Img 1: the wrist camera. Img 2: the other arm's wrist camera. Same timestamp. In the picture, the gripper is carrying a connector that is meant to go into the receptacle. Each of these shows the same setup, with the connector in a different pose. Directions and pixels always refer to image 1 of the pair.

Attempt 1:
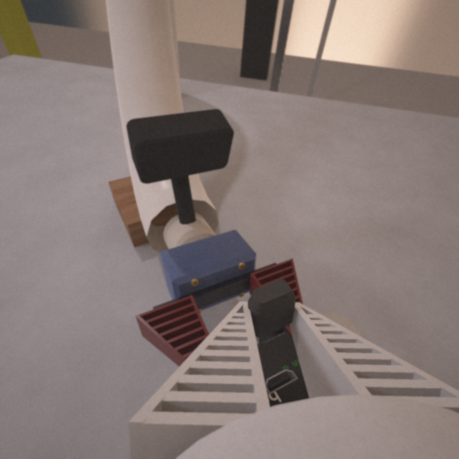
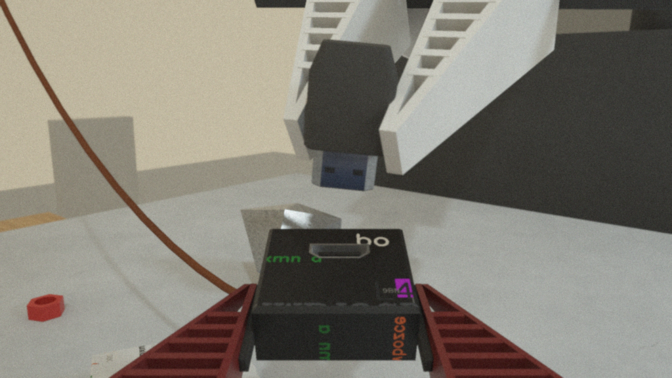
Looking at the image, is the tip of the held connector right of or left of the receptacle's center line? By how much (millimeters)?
Left, 6 mm

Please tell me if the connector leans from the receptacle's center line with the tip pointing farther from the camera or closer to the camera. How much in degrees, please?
Farther, 9°

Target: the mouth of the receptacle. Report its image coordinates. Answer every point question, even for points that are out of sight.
(280, 380)

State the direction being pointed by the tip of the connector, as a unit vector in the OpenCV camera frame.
[0.07, 0.76, 0.65]

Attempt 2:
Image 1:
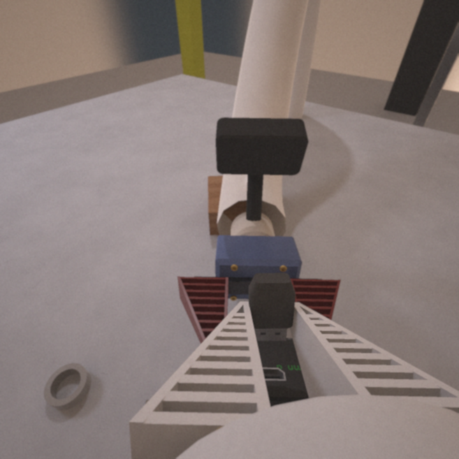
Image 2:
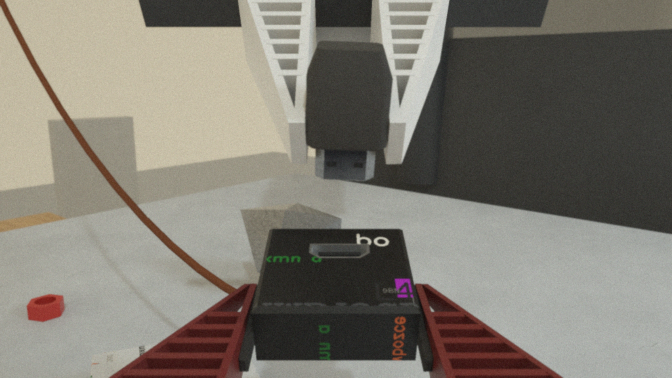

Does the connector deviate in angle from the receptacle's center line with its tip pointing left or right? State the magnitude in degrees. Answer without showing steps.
Right, 3°

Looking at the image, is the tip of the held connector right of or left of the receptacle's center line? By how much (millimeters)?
Left, 1 mm

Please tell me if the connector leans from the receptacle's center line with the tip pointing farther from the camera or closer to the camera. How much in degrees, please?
Closer, 2°

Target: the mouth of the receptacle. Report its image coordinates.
(268, 373)

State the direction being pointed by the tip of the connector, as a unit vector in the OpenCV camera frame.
[0.02, 0.91, 0.41]

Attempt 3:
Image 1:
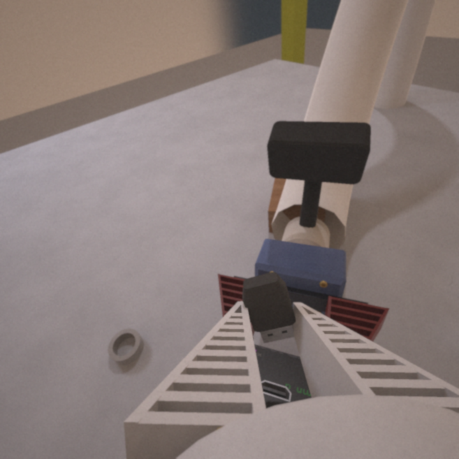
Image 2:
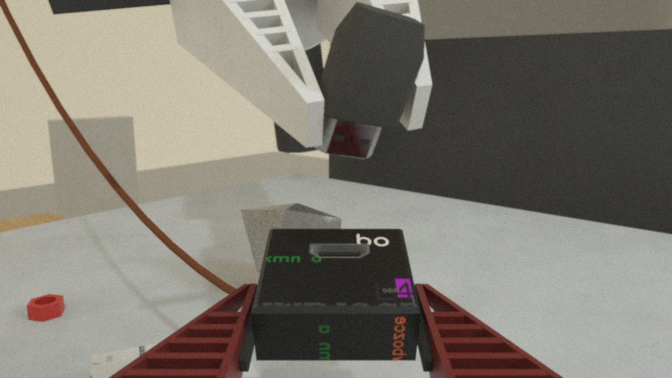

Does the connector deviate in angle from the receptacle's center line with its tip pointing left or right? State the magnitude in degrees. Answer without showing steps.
Right, 17°

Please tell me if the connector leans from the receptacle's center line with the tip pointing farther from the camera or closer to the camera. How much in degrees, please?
Closer, 1°

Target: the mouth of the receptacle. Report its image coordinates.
(274, 389)

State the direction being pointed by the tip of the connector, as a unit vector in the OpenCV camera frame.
[0.31, 0.87, 0.39]

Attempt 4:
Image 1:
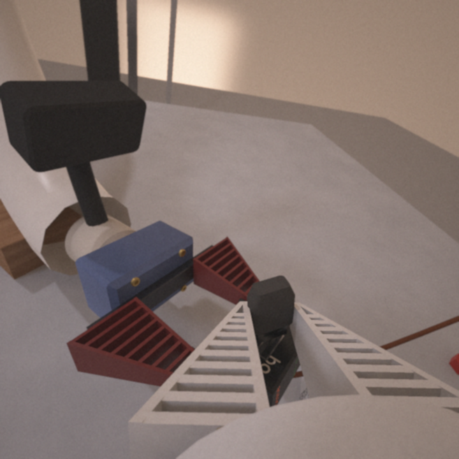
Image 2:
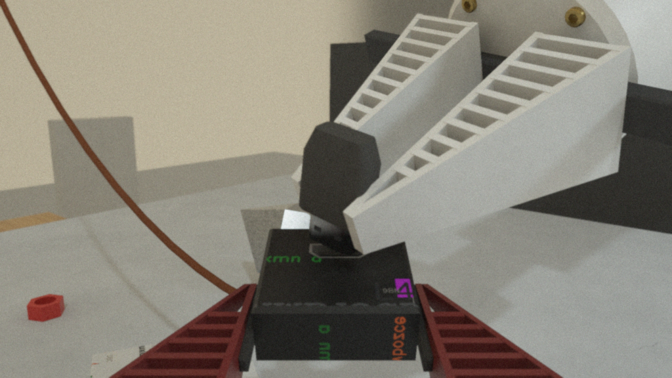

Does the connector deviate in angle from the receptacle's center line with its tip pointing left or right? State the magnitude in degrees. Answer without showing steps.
Right, 3°

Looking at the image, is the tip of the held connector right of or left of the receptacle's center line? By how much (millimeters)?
0 mm

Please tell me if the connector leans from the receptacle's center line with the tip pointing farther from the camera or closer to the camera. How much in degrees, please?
Farther, 6°

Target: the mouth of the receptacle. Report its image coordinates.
(269, 343)

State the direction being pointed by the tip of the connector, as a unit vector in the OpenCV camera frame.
[0.08, 0.83, 0.55]

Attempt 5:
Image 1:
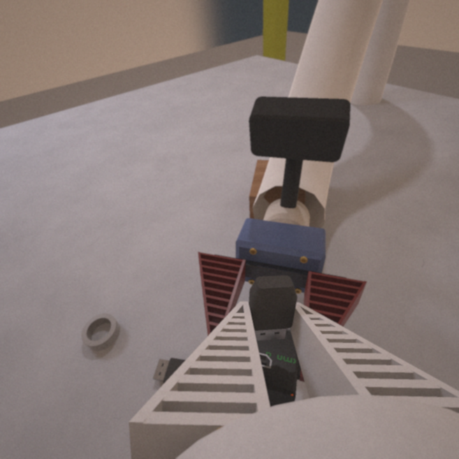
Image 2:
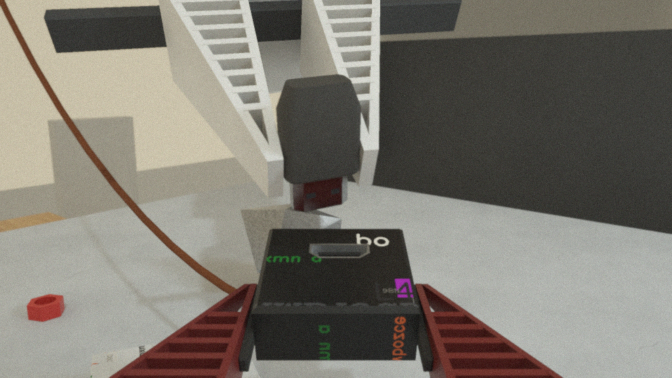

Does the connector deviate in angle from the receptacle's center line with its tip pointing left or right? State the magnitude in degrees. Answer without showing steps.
0°

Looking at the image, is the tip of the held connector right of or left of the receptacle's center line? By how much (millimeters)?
Right, 5 mm

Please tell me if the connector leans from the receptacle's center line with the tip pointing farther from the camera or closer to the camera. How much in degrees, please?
0°

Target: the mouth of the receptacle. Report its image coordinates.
(254, 357)

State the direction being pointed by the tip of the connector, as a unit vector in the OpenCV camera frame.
[-0.01, 0.87, 0.49]

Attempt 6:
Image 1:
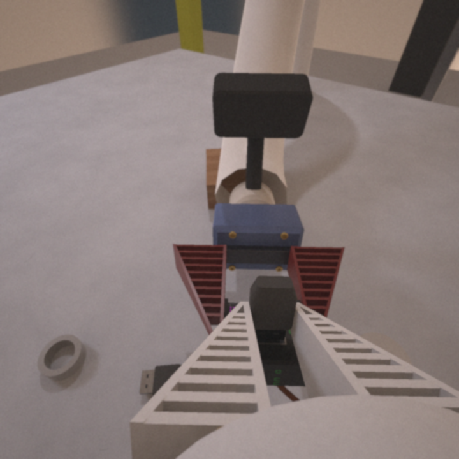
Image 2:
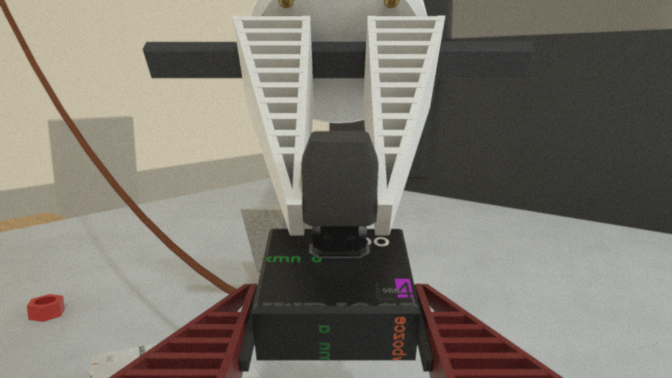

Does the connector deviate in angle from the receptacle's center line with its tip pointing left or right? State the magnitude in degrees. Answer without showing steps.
0°

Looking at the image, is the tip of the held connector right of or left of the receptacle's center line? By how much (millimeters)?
0 mm

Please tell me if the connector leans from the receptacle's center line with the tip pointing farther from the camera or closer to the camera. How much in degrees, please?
0°

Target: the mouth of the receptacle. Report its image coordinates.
(267, 338)

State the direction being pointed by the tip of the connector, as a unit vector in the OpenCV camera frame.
[-0.01, 0.87, 0.49]
